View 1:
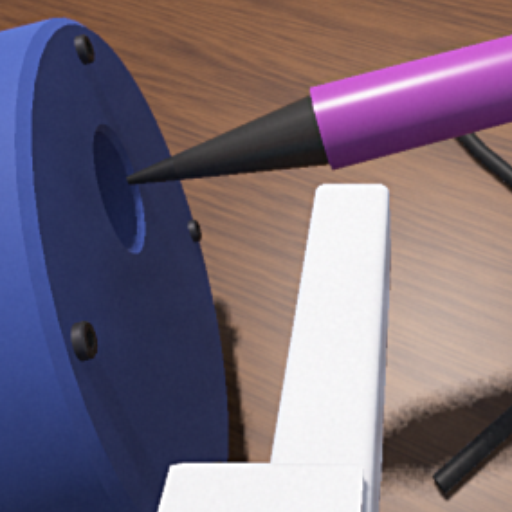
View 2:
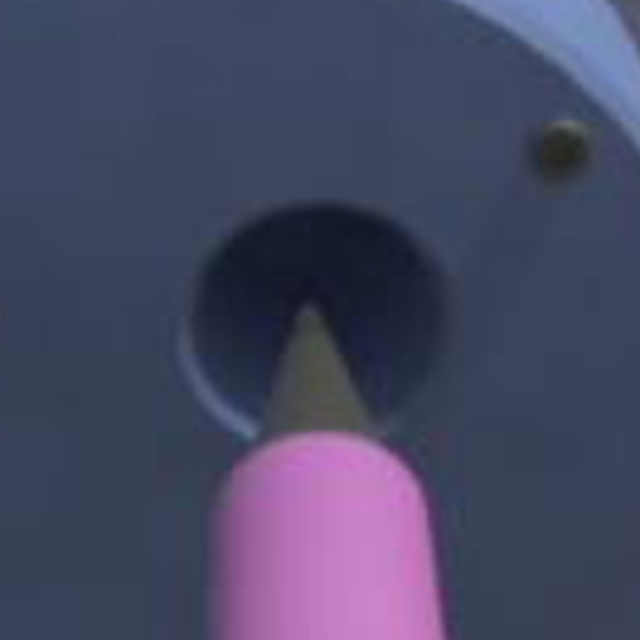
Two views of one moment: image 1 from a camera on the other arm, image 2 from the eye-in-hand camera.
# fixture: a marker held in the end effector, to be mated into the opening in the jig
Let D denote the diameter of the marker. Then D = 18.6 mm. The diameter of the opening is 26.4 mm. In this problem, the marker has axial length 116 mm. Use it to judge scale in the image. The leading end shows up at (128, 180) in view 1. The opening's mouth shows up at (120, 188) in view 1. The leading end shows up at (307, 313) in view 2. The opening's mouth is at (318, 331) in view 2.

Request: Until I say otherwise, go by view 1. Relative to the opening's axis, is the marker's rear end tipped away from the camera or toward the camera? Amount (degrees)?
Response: 0 deg
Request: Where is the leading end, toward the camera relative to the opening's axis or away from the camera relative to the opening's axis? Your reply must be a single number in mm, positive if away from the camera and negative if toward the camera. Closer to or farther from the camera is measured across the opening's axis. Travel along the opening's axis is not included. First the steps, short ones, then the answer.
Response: View 1: leading end at (128, 180), opening at (120, 188)
View 2: leading end at (307, 313), opening at (318, 331)
Let g be the gap along the axis, d the offset away from view 1's camera, and s the offset downward in view 1
s ≈ -1.2 mm
In view 1 it looks 1.9 mm out along the axis: 0.96 g + 0.27 d = 1.9
In view 2 it looks -1.9 mm out along the axis: 0.44 g + 0.74 d + 0.5 s = -1.9
Solving: g = 3.0 mm, d = -3.5 mm
Final answer: -3.5
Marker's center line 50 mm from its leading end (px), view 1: (355, 120)
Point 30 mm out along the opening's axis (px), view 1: (255, 152)
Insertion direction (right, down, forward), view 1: [-0.96, 0.26, -0.07]
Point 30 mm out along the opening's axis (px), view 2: (328, 474)
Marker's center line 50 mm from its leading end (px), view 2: (322, 573)
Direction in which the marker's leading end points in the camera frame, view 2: [0.00, -0.57, 0.82]
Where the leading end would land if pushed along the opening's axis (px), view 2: (306, 300)
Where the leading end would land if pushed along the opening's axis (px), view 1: (114, 184)
